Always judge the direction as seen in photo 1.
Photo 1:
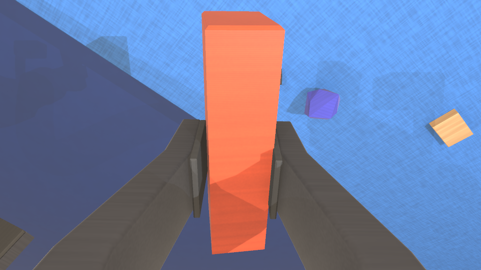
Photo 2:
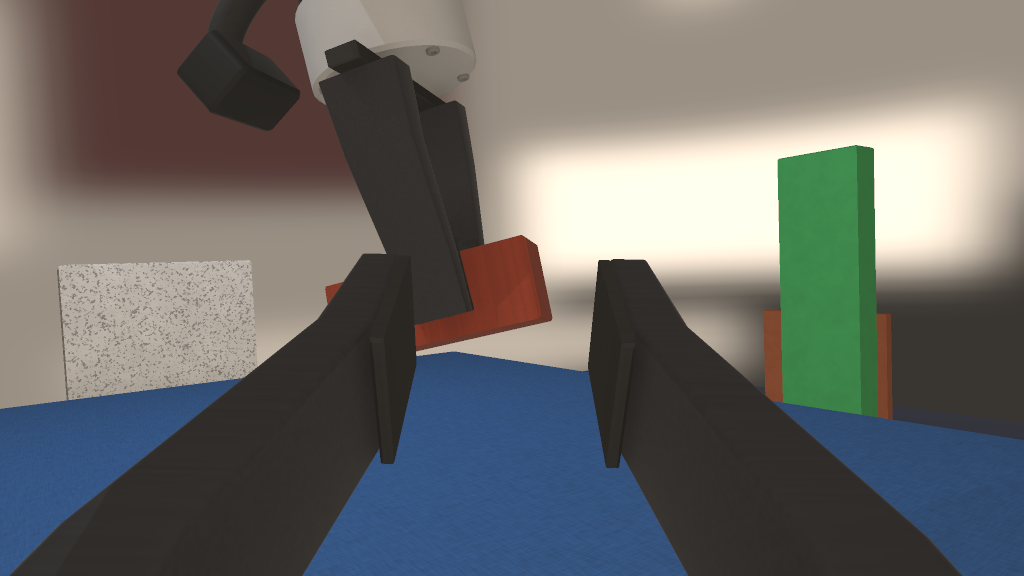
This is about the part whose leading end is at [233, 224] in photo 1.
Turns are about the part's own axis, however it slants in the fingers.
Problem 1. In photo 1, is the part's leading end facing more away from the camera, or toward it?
Away
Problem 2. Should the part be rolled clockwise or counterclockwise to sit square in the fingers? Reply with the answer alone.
Clockwise
